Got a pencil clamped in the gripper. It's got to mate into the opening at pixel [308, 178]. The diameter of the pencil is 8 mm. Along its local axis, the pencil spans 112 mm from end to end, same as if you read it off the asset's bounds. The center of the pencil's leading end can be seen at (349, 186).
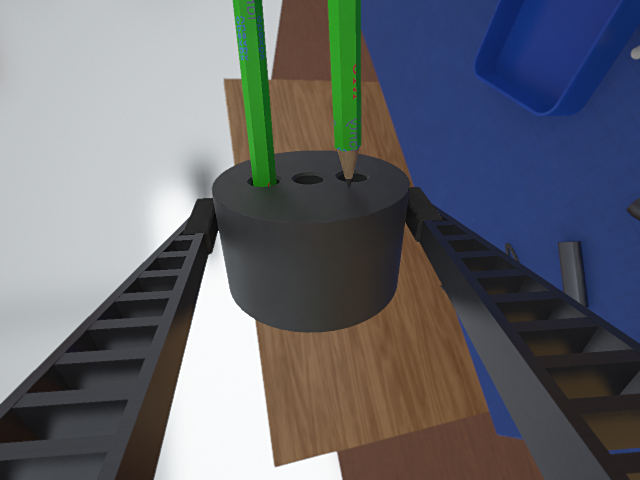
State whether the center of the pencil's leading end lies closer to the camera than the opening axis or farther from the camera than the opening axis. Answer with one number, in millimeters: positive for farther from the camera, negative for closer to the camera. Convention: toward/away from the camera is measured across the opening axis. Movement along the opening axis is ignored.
-8.8
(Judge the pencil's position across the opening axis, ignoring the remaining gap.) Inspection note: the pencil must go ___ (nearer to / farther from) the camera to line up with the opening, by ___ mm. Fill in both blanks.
Farther from, 8.8 mm
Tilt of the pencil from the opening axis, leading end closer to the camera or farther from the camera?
Farther
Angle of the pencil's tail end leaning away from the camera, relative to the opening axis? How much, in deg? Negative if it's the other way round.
-5
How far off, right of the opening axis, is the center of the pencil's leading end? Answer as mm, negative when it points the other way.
13.3
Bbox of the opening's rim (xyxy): [294, 173, 323, 183]
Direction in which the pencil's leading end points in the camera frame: [0.09, 0.82, 0.57]
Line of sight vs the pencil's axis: 63°
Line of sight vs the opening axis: 70°
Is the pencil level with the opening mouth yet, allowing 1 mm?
Yes
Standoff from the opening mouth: 0.2 mm
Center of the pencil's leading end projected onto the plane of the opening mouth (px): (349, 187)
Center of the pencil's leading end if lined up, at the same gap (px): (308, 177)
